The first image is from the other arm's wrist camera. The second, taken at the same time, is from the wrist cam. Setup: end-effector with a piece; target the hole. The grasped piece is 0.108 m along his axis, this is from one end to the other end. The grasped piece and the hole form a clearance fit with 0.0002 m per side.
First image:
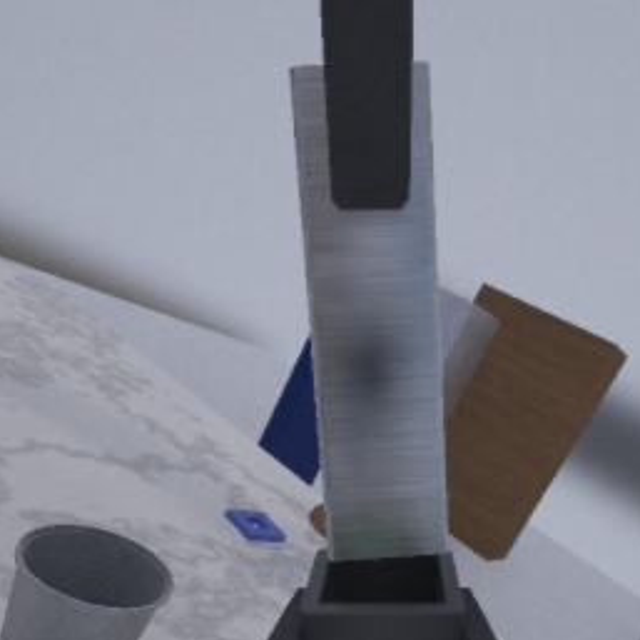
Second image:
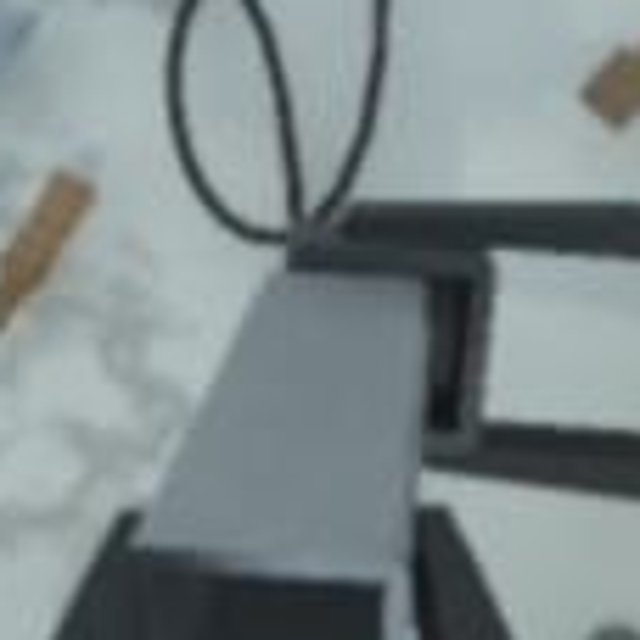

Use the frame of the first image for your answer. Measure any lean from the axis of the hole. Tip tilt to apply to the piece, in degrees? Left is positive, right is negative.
+3.1°
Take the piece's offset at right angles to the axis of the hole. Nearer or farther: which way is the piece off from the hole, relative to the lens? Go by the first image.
Farther
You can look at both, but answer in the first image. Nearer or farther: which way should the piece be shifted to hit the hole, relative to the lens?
Nearer
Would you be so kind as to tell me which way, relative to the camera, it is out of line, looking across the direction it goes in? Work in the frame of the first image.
Away from the camera
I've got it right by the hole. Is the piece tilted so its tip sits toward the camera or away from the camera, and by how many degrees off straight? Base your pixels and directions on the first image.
Tip toward the camera, 6.1°
